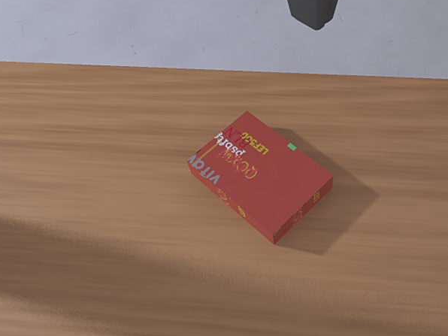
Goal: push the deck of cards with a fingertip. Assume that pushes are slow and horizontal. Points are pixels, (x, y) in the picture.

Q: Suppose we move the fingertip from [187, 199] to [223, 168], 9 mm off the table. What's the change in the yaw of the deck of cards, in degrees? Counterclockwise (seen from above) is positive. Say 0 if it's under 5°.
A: -16
